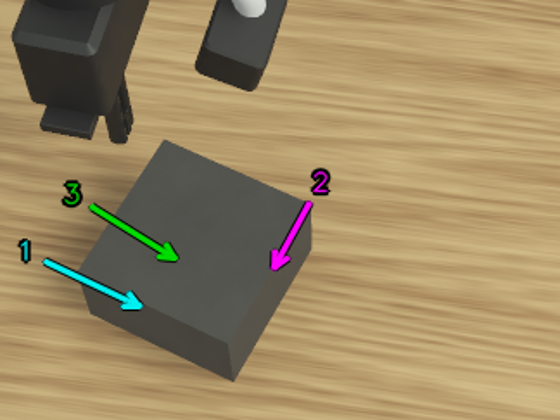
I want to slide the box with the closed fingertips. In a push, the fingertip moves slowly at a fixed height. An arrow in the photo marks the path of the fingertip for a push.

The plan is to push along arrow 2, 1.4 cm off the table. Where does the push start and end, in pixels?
From (309, 203) to (274, 267)

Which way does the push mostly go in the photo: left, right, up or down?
down

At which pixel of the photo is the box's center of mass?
(198, 259)

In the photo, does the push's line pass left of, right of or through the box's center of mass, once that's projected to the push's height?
Right of it

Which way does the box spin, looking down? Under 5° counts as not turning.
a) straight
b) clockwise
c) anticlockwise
b
